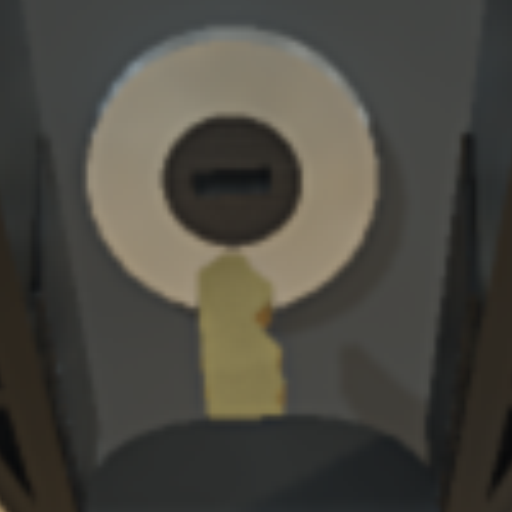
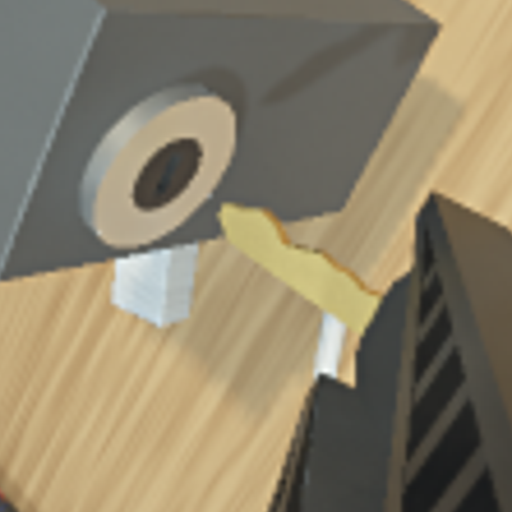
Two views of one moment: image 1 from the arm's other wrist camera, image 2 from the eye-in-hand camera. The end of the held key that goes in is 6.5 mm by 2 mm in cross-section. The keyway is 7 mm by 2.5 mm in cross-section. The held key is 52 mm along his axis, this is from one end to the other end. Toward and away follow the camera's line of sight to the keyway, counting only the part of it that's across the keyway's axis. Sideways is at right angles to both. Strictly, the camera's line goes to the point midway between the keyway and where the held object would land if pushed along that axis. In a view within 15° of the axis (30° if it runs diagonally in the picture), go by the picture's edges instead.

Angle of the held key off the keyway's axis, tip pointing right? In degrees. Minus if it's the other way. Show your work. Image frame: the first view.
Tip at (232, 264)
30 mm back along its center line: (255, 459)
If it were straight, that would be at (226, 440)
The difference has a component of 29.8 px right
At about 13.24 px/mm, that's 29.8 / 13.24 = 2.3 mm
Its rear end leans asin(2.3 / 30) = 4° that way, so its tip points left
Answer: -4

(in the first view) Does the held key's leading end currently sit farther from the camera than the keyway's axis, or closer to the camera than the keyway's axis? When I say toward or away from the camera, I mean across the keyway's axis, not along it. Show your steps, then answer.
The first view: tip at (232, 264), keyway at (232, 182)
The second view: tip at (225, 208), keyway at (167, 174)
Let g be the gap along the axis, d the offset away from the first view's camera, and s the offset to the right in the first view
s ≈ 0.3 mm
In the first view it looks 7.0 mm out along the axis: 0.4 g + 0.92 d = 7.0
In the second view it looks 9.0 mm out along the axis: 0.86 g + 0.47 d - 0.22 s = 9.0
Solving: g = 8.4 mm, d = 4.0 mm
Answer: farther

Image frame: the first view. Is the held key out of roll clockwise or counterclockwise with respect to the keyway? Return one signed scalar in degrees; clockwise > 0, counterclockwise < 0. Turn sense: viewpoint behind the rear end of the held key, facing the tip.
3

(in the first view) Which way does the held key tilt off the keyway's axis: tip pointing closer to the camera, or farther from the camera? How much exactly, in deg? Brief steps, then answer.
Tip at (232, 264)
30 mm back along its center line: (255, 459)
If it were straight, that would be at (226, 440)
The difference has a component of 18.8 px farther from the camera
At about 11.44 px/mm, that's 18.8 / 11.44 = 1.6 mm
Its rear end leans asin(1.6 / 30) = 3° that way, so its tip points closer to the camera
Answer: closer, 3°

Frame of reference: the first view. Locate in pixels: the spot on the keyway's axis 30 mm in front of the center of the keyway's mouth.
(226, 341)

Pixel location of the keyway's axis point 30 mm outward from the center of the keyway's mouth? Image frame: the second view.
(320, 311)

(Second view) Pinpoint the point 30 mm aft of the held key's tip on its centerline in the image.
(399, 330)

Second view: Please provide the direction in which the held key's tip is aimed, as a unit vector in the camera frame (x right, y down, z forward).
[-0.80, -0.46, 0.40]

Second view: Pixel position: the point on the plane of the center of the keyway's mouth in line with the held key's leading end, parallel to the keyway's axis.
(186, 173)

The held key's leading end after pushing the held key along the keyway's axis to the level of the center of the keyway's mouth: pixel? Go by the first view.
(234, 223)
